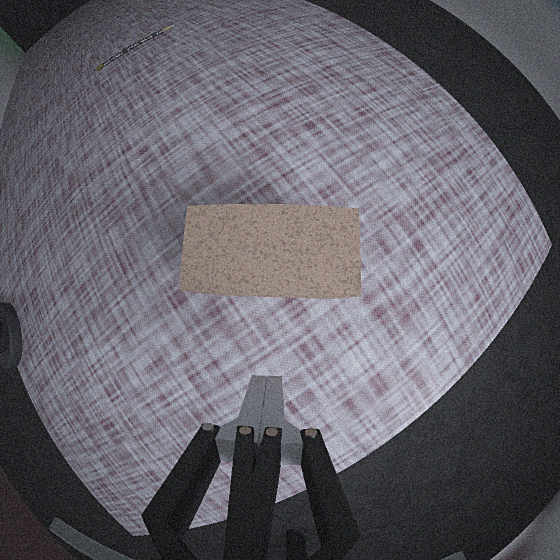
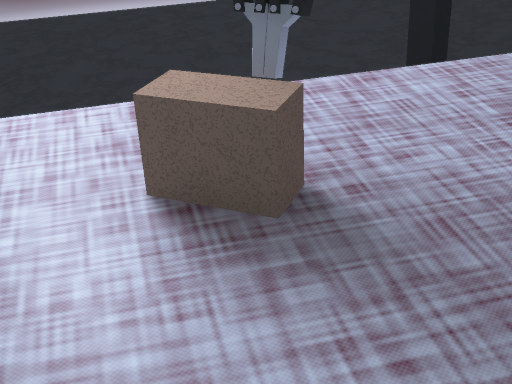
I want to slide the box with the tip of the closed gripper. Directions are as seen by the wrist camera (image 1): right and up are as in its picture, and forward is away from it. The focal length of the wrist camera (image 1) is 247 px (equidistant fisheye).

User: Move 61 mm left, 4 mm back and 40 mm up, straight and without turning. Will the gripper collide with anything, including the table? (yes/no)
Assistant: no

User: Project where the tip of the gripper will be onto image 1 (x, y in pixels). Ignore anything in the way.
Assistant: (156, 314)

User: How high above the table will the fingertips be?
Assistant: 59 mm

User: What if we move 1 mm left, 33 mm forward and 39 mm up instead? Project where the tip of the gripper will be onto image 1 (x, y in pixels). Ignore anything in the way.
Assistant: (267, 310)

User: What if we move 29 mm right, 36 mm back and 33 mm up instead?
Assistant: (335, 347)

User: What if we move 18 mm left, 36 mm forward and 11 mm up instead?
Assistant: (243, 349)

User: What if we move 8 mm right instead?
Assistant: (281, 386)

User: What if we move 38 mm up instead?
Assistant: (266, 319)

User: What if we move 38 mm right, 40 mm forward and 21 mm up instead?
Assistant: (323, 334)

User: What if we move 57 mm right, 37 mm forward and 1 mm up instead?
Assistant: (349, 361)

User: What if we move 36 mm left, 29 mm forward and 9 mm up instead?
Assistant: (216, 355)
